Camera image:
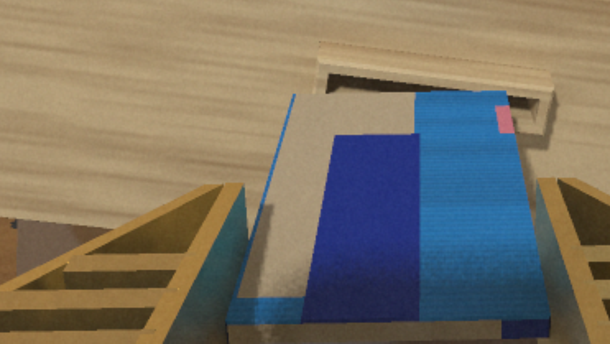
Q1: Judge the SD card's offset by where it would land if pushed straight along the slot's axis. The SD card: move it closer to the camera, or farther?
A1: Farther
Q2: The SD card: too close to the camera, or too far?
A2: Too close
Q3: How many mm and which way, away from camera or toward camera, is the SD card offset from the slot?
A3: 2.9 mm toward the camera.
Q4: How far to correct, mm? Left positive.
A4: -3.9 mm
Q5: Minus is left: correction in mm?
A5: 3.9 mm
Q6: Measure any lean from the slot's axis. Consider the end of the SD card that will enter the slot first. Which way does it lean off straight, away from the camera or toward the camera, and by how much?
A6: Away from the camera, 2°
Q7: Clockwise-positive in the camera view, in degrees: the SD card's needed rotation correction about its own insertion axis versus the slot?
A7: 10°
